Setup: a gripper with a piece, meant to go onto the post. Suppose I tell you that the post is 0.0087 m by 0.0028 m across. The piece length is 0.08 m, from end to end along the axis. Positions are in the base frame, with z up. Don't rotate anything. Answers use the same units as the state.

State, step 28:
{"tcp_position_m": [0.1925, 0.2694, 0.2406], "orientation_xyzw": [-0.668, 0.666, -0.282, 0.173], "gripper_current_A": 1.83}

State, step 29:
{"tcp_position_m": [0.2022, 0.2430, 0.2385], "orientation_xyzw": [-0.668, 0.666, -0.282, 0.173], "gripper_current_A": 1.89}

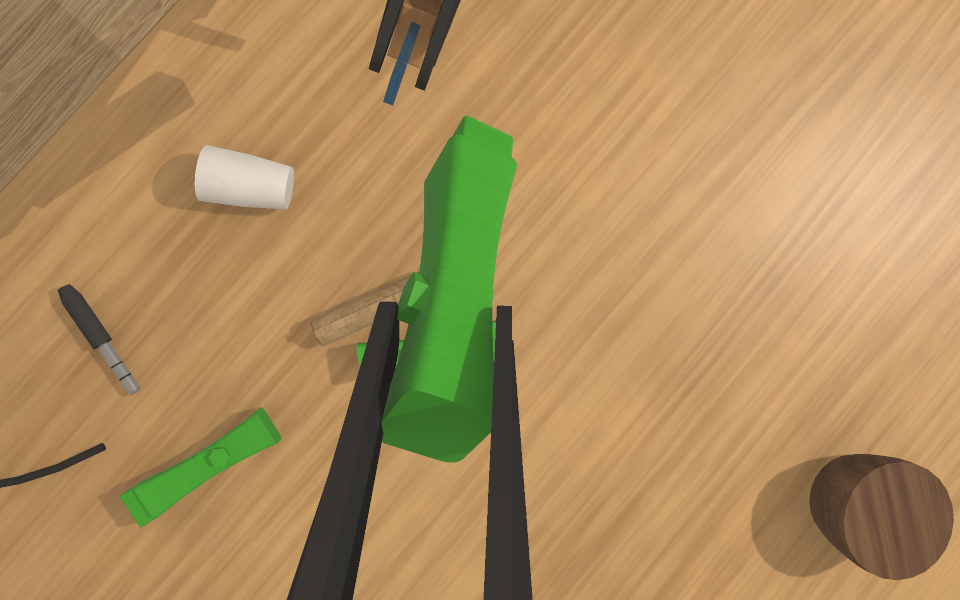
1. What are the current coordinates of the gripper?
[0.2022, 0.2430, 0.2385]
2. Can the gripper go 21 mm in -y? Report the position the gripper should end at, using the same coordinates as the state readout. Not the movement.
[0.2022, 0.2220, 0.2385]
